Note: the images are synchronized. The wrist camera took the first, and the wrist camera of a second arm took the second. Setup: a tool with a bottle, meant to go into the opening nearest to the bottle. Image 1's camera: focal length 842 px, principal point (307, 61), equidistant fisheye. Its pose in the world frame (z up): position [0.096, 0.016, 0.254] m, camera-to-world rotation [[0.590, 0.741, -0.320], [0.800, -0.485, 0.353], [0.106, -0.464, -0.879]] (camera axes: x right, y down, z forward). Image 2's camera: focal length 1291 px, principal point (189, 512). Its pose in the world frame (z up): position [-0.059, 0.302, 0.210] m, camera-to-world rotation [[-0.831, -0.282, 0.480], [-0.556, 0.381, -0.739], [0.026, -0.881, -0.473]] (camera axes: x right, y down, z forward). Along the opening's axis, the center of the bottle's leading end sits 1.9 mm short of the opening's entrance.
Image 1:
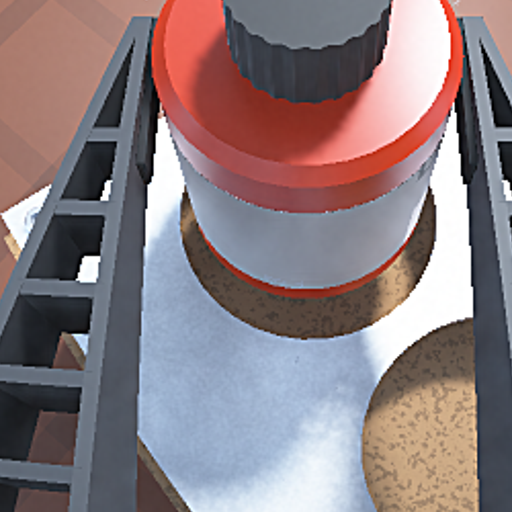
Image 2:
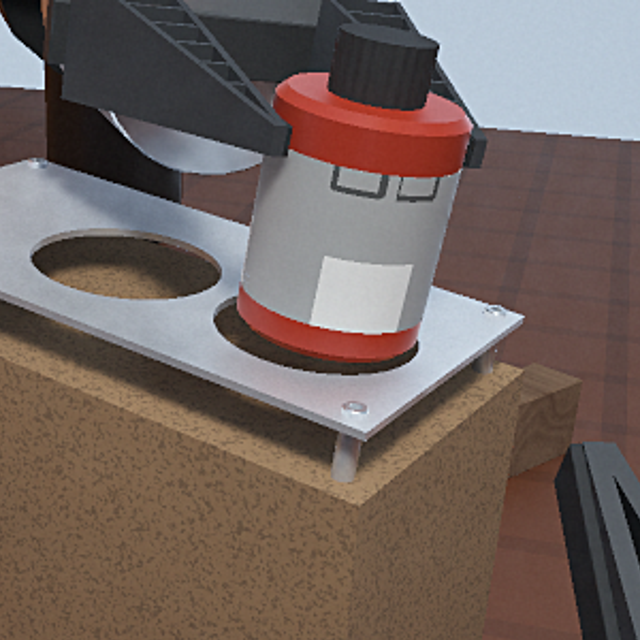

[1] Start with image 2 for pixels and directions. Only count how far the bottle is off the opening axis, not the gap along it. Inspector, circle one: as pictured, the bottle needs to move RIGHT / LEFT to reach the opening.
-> Left
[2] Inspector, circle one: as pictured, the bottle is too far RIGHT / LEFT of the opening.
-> Right
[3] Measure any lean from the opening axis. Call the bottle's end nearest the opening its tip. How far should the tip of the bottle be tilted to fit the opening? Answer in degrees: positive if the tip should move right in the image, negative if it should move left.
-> +2.3°
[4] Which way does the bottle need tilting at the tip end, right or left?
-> Right
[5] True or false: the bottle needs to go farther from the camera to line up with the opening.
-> True
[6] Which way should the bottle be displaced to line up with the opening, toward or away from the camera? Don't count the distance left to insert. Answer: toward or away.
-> away
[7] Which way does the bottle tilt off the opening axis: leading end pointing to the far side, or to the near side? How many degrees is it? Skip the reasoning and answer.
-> near side, 1.4°
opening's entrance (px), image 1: (309, 213)
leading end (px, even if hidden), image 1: (307, 193)
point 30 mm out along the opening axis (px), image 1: (319, 137)
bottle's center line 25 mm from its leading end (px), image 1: (307, 128)
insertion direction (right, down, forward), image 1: [-0.05, 0.54, 0.84]
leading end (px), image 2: (325, 327)
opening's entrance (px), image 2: (316, 329)
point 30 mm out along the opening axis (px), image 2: (338, 199)
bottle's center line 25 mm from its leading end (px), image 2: (349, 218)
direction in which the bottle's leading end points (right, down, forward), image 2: [-0.15, 0.85, 0.50]
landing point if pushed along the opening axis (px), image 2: (323, 335)
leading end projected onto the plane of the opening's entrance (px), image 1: (306, 197)
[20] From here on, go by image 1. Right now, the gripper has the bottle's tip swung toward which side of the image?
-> Right
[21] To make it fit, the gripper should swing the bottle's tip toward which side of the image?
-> Left
